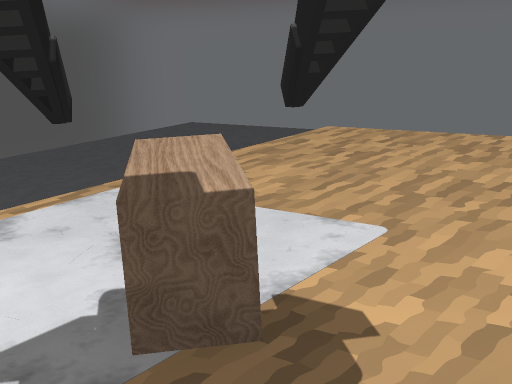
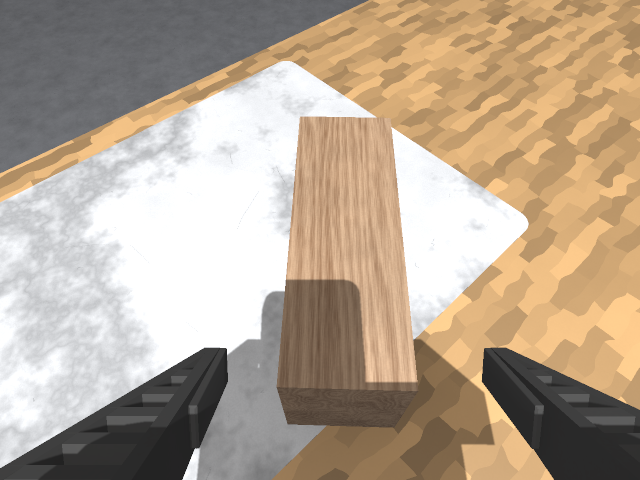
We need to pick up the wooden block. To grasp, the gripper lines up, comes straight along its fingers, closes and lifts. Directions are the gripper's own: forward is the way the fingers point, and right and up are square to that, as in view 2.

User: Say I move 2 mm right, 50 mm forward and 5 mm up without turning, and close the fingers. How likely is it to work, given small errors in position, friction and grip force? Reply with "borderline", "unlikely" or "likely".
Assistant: unlikely

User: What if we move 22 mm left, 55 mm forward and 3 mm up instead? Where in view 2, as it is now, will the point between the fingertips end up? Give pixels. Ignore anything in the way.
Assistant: [292, 296]
